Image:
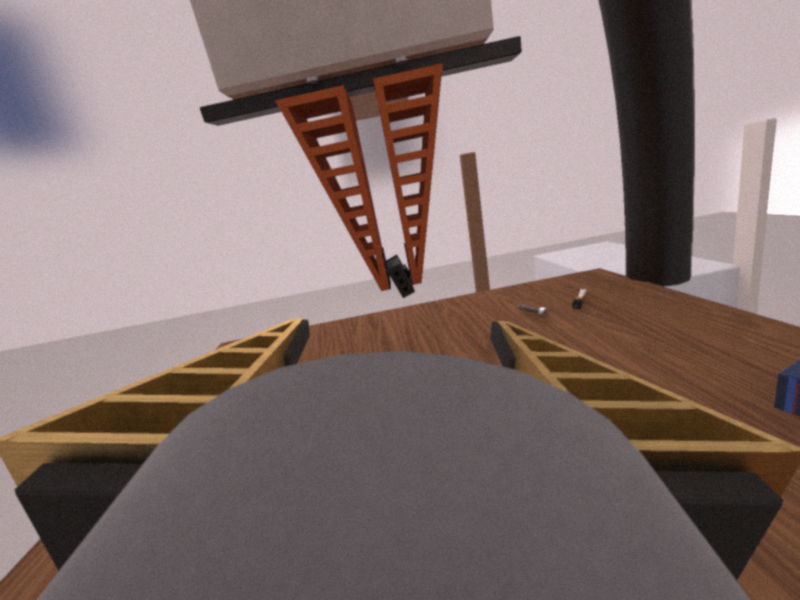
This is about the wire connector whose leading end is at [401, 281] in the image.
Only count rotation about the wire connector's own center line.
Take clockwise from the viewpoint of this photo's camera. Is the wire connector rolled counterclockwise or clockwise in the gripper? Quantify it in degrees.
Counterclockwise, 18°
